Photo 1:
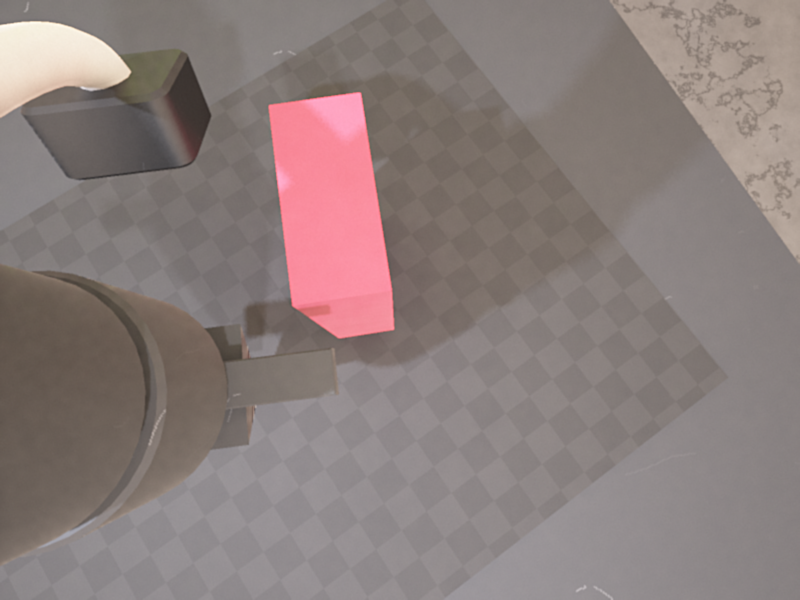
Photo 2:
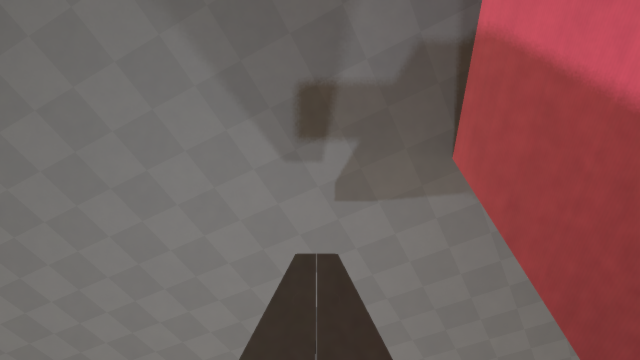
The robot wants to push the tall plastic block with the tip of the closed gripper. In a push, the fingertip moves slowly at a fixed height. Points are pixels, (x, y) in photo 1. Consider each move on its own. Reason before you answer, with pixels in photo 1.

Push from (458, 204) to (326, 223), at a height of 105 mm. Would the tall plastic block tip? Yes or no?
Center of mass: (347, 245)
The push is 105 mm up, and the edge of the base is 16 mm past the center of mass.
Tipping takes table friction over about 0.2, and most tables have more.
Answer: Yes

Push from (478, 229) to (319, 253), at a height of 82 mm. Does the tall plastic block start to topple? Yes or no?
Center of mass: (347, 245)
The push is 82 mm up, and the edge of the base is 17 mm past the center of mass.
Tipping takes table friction over about 0.2, and most tables have more.
Answer: Yes
